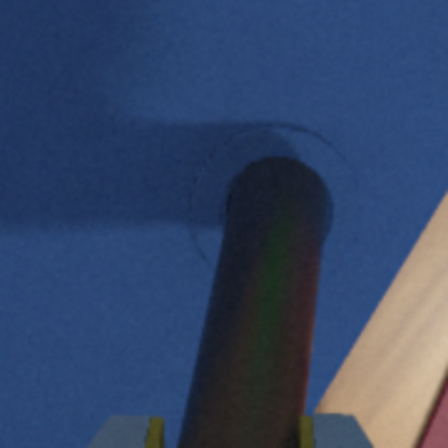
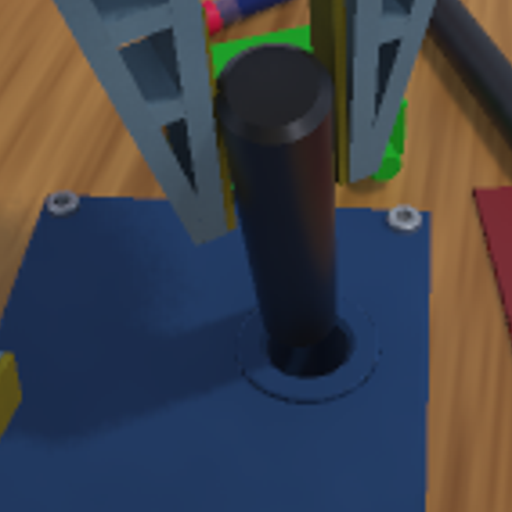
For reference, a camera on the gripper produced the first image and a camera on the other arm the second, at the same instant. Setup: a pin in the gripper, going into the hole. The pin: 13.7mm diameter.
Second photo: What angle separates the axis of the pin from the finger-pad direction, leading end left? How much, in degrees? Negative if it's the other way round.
-6
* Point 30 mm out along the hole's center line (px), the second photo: x=304, y=219
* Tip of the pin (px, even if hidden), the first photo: x=280, y=193
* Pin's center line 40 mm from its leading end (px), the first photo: x=251, y=373
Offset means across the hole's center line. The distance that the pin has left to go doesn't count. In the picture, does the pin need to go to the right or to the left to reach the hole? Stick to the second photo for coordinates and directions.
It needs to go to the right.
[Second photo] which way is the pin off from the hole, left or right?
left
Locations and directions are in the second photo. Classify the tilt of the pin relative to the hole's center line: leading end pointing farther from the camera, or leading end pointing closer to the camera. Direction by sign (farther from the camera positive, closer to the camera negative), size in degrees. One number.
24
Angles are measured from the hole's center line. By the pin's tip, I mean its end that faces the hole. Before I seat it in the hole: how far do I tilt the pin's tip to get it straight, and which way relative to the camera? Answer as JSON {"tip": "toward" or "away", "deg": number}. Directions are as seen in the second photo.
{"tip": "toward", "deg": 24}
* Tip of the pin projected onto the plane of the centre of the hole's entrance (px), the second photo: x=299, y=327
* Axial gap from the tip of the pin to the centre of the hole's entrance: 0.0039 m
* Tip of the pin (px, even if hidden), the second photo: x=299, y=313
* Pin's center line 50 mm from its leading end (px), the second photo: x=285, y=195
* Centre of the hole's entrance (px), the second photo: x=307, y=342
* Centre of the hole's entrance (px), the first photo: x=276, y=213
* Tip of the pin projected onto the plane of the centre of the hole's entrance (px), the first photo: x=278, y=188
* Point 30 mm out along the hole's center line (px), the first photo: x=301, y=263
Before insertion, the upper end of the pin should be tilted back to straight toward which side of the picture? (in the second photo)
Right
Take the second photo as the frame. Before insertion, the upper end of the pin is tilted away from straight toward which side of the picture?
Left
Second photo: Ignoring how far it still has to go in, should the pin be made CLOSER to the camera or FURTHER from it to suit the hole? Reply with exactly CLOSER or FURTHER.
CLOSER
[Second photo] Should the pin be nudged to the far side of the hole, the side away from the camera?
No
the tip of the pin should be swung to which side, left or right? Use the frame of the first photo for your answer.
left
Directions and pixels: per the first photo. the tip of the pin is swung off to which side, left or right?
right
